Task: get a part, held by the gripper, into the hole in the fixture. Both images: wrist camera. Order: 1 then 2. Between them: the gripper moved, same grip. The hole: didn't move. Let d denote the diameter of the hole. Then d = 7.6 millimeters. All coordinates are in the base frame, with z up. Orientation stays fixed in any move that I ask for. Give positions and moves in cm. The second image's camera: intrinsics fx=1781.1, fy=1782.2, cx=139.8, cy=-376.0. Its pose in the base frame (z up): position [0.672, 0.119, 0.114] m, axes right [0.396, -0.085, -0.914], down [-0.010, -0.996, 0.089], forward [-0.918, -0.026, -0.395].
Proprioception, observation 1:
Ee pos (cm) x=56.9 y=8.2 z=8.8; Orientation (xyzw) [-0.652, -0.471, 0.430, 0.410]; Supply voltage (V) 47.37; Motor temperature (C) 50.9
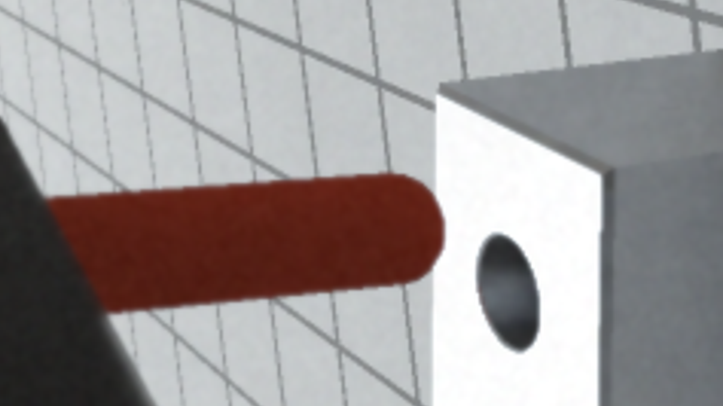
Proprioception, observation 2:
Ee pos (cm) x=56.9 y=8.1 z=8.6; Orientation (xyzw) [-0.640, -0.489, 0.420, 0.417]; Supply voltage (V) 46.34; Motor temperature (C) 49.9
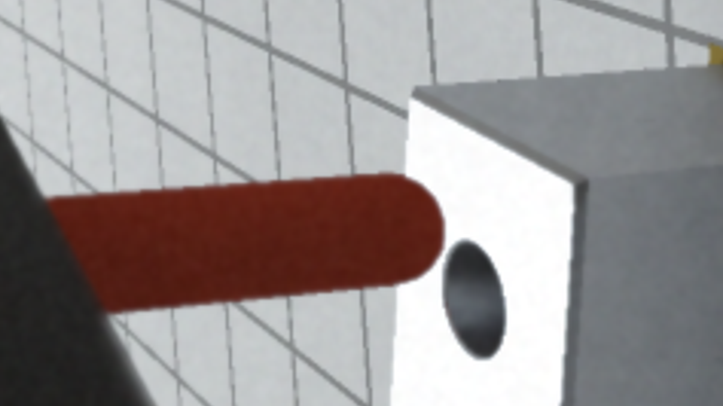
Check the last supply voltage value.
46.34 V
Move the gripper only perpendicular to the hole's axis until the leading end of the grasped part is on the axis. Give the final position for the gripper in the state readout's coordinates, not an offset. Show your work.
Now at x=56.9 y=8.1 z=8.6
Move by x=-0.6 y=-0.8 z=0.1
x: 56.9 - 0.6 = 56.3
y: 8.1 - 0.8 = 7.3
z: 8.6 + 0.1 = 8.7
Answer: x=56.3 y=7.3 z=8.7
